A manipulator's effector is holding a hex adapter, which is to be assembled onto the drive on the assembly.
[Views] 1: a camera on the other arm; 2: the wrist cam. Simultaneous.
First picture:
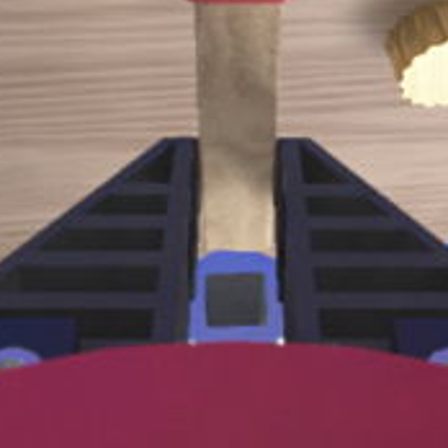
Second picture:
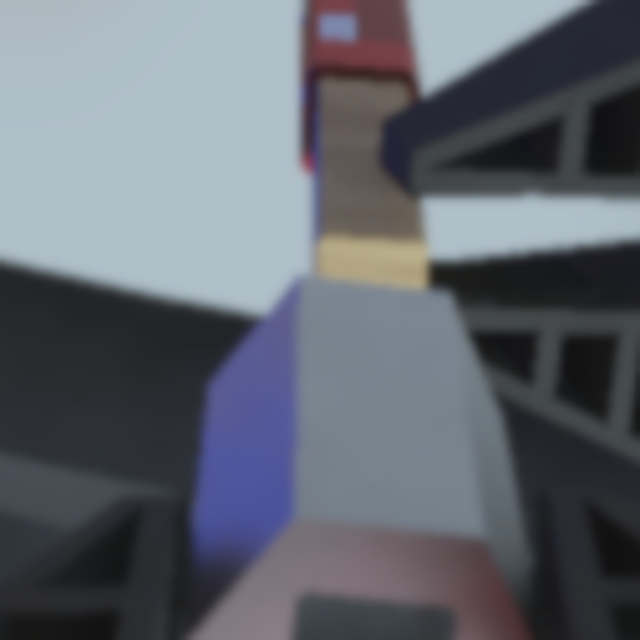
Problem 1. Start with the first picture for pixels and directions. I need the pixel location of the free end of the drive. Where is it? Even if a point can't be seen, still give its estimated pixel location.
(237, 222)

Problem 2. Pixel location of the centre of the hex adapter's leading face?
(235, 299)

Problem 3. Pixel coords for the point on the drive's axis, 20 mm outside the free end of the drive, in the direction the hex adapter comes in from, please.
(236, 295)

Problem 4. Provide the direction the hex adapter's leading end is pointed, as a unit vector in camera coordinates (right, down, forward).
[0.04, -0.61, -0.79]

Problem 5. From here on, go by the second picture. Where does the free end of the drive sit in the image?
(370, 290)

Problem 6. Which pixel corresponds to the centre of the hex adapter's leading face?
(356, 400)

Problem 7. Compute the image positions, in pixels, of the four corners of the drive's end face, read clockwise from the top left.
(319, 235), (429, 242), (420, 344), (312, 337)

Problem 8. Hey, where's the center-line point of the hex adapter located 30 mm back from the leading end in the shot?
(364, 588)

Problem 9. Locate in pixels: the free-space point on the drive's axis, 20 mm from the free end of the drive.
(376, 382)

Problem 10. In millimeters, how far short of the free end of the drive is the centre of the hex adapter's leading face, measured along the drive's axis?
23.9 mm

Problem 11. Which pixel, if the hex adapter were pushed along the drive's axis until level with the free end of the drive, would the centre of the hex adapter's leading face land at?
(352, 288)

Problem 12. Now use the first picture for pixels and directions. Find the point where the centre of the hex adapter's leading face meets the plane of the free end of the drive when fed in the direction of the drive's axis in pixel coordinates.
(236, 212)

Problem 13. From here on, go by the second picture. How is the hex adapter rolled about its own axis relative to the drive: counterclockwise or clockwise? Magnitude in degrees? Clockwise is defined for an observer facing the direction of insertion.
clockwise, 3.4°

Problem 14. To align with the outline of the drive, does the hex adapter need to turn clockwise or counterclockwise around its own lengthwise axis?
counterclockwise

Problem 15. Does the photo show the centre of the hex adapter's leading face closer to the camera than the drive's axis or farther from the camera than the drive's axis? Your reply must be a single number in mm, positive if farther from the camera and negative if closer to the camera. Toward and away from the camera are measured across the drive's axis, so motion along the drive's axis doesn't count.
-0.3

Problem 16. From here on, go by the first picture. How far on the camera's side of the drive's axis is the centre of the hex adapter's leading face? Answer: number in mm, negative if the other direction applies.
-1.6
